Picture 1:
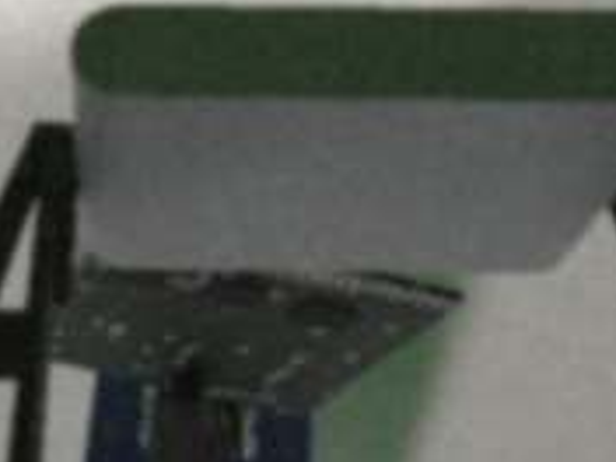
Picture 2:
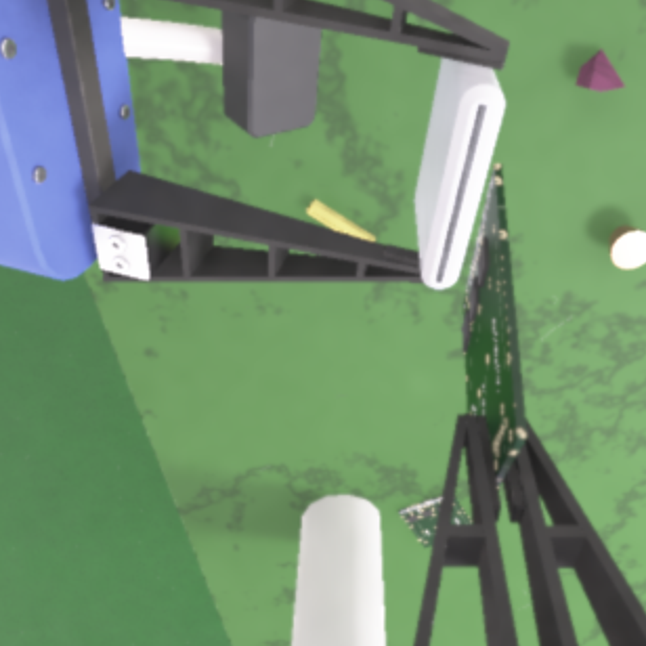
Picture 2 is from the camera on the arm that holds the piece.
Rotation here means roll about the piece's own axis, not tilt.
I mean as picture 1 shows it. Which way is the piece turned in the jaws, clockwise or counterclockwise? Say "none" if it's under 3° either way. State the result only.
none
